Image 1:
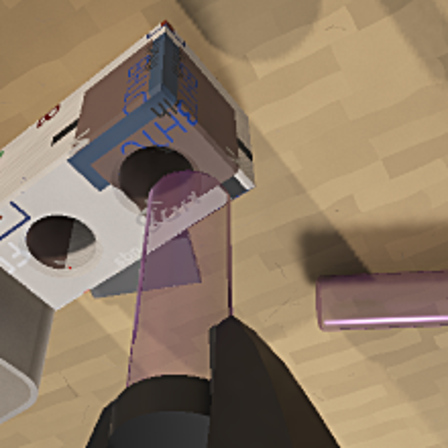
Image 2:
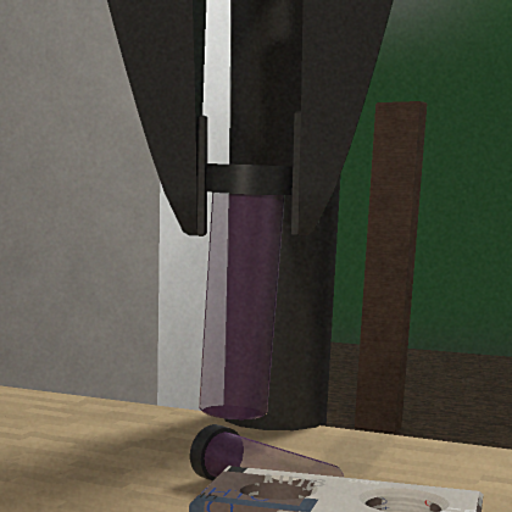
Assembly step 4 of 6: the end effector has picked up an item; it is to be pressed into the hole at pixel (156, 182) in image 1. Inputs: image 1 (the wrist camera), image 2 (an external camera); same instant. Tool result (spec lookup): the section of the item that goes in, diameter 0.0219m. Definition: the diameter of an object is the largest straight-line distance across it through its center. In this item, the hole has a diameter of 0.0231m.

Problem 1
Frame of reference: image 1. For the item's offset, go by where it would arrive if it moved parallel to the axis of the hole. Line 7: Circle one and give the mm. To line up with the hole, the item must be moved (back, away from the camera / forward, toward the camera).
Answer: Back, away from the camera, 11.1 mm

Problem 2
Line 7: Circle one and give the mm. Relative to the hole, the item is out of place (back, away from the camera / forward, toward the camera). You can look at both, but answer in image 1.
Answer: Forward, toward the camera, 11.1 mm

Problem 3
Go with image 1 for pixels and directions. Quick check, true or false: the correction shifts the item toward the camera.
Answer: False

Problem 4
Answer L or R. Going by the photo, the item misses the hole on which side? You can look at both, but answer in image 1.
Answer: R

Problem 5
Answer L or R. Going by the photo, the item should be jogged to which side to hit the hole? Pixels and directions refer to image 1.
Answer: L

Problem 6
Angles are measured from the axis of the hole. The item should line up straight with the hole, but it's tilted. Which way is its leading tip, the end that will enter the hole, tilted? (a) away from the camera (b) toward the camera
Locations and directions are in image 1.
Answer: b

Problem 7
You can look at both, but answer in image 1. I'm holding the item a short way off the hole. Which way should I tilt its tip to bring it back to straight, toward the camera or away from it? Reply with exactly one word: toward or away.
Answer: away

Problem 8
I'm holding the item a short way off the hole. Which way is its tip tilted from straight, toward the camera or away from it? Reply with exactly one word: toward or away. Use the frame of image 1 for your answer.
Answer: toward
